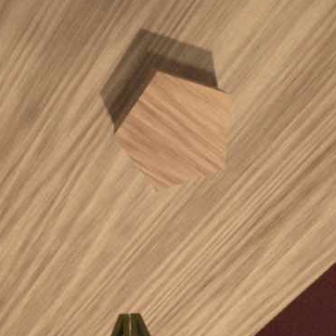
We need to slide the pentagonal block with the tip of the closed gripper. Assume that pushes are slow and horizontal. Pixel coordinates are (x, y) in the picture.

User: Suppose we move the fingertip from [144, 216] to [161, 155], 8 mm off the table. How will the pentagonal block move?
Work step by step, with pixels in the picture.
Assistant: In the picture, it goes mostly up.
The center of mass is at [173, 128].
The push's line passes through the center of mass.
Pushing up, through the center of mass, slides it with almost no turn.
Answer: It slides along with almost no turn.
